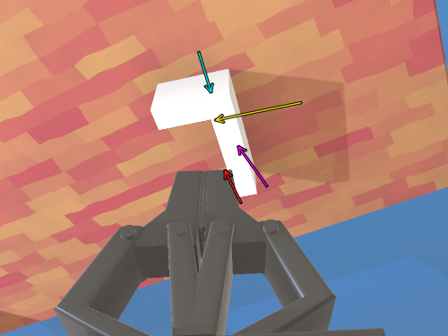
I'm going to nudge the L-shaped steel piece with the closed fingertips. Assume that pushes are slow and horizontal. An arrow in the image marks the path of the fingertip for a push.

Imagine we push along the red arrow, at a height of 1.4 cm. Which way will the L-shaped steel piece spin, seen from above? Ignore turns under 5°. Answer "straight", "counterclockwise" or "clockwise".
straight
